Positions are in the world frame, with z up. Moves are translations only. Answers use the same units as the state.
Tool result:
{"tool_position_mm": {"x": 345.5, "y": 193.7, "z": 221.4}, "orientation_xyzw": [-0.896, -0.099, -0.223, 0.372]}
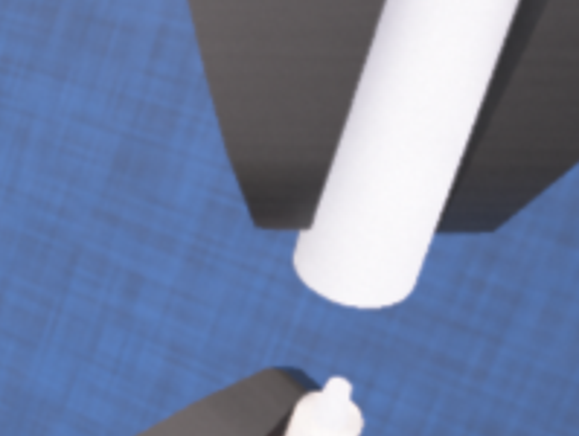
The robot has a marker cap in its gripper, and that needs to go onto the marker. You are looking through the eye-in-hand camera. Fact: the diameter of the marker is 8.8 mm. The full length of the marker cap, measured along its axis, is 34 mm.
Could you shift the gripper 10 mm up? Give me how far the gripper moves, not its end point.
{"x": 0.0, "y": 0.0, "z": 10.0}
